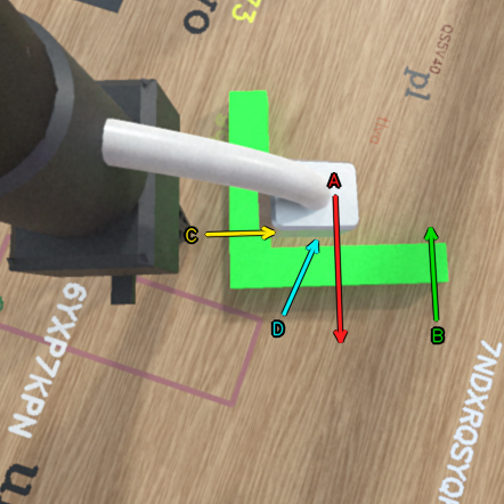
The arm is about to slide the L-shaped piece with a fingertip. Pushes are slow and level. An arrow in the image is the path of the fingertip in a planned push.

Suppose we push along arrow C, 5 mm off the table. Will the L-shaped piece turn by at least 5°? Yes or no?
No
